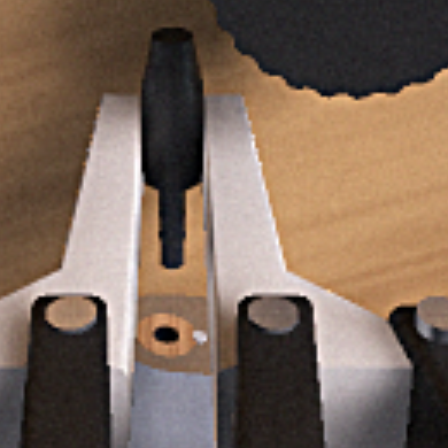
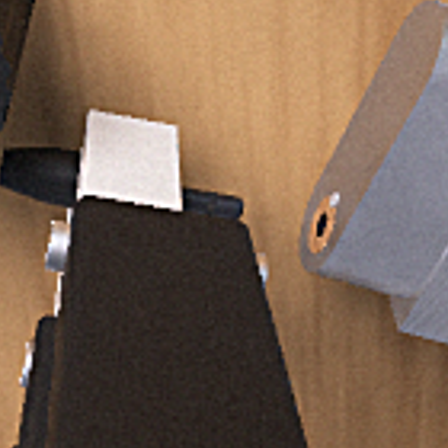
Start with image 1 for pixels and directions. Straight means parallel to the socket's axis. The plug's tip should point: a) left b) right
a
